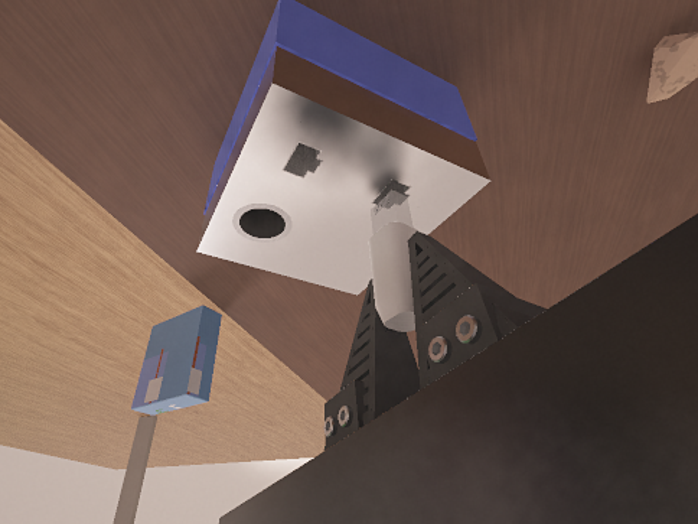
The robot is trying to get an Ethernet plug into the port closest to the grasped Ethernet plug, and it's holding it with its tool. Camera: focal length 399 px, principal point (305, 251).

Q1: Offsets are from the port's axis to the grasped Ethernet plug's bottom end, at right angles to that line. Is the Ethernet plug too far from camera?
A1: No
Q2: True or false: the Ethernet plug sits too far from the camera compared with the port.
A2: False
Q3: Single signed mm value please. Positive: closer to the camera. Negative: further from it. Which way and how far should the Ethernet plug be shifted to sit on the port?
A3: -1.1
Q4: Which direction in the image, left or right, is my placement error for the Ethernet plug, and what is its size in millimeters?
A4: Left, 1.2 mm
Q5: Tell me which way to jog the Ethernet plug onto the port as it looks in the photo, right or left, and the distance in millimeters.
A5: Right, 1.2 millimeters
